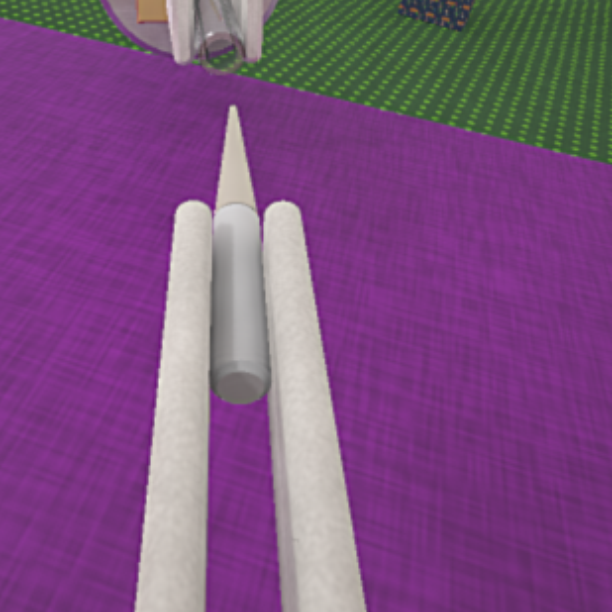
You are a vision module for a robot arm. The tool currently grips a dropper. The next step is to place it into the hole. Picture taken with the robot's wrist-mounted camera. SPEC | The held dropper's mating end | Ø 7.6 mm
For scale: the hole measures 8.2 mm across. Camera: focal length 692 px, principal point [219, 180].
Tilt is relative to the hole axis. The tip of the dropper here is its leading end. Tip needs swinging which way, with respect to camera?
Toward the camera.

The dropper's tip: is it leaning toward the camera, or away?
away

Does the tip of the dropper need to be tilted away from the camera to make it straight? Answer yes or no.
no

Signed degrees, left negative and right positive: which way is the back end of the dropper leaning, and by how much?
-5°

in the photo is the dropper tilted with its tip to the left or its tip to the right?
right

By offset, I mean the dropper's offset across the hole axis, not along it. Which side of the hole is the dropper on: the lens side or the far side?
the far side

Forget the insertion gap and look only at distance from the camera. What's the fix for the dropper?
Move it toward the camera.
